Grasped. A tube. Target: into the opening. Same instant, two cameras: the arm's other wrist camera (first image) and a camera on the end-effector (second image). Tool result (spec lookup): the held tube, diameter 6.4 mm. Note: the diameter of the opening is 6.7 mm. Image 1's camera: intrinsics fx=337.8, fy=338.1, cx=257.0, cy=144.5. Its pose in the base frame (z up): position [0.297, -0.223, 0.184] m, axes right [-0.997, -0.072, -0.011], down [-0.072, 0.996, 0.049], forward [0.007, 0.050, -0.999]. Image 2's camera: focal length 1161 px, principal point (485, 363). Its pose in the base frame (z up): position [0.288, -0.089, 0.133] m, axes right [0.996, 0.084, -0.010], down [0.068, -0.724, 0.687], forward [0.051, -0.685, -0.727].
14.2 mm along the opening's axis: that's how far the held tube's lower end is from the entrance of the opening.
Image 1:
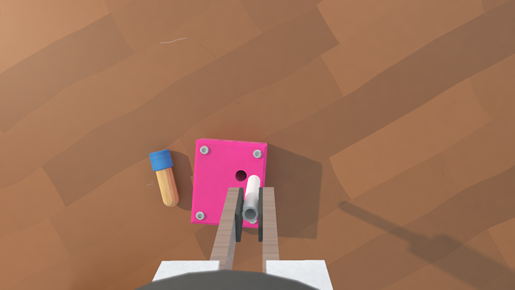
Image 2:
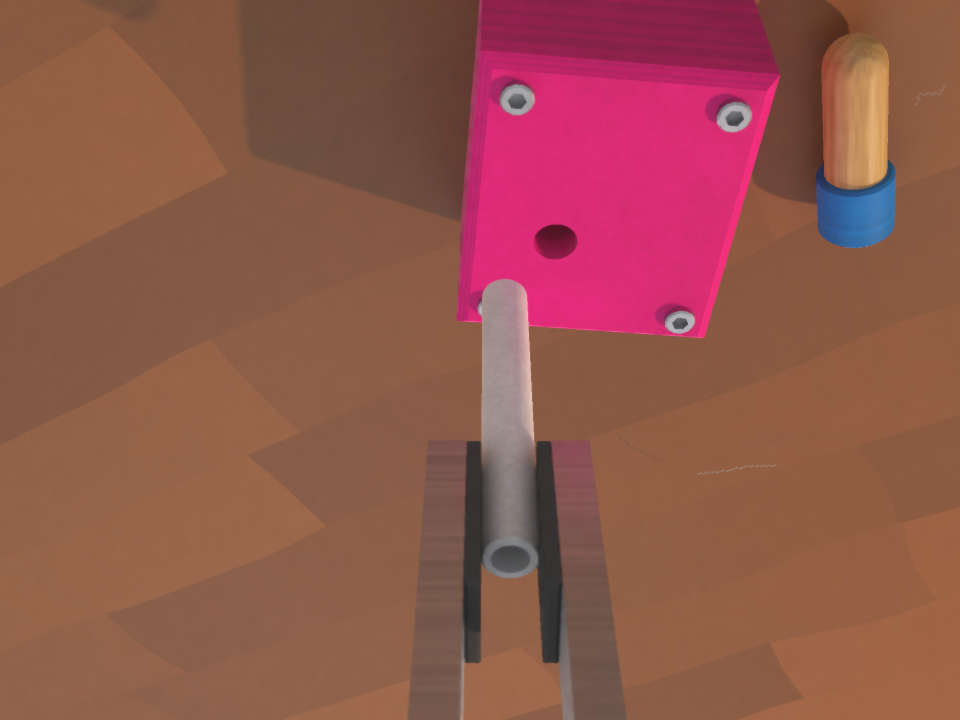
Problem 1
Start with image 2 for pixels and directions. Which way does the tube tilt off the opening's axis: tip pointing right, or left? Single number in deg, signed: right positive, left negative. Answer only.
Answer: -1
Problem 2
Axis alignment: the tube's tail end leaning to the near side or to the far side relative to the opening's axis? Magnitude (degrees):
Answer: near side, 6 deg
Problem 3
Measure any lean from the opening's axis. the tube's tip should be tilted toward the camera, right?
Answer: yes
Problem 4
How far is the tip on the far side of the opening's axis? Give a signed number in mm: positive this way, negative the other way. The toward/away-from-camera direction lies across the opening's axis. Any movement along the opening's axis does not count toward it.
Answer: -1.2
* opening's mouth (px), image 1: (240, 175)
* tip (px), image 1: (254, 181)
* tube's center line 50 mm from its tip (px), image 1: (250, 213)
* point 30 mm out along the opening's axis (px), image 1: (237, 184)
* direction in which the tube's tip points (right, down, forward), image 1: [0.02, -0.15, 0.99]
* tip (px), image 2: (504, 297)
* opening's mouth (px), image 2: (555, 242)
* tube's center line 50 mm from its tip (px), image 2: (510, 558)
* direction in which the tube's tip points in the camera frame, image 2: [0.00, -0.61, 0.79]
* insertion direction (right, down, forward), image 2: [0.01, -0.69, 0.73]
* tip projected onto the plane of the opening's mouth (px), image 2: (504, 237)
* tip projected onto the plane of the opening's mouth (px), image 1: (254, 177)
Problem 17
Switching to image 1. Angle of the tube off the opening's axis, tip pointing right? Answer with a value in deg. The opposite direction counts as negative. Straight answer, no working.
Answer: 0
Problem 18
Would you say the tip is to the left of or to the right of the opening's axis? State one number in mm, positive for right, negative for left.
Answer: +7.8
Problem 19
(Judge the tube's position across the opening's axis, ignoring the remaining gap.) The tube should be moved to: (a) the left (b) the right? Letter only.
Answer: a
